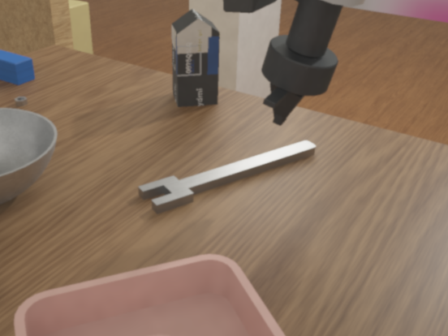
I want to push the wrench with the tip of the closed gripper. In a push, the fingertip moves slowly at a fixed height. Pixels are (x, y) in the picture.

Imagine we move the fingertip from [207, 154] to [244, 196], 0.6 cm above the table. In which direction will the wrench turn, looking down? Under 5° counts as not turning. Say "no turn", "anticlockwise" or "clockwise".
anticlockwise
